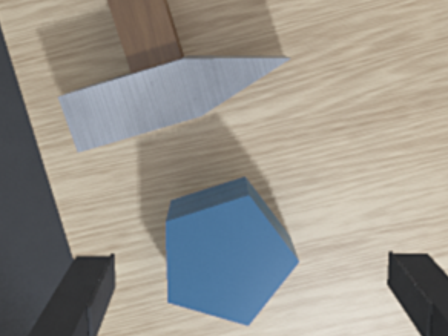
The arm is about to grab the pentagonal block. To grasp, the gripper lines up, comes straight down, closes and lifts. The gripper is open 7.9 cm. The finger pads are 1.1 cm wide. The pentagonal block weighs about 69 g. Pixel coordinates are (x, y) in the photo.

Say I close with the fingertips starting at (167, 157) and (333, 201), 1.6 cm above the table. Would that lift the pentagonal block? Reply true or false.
false
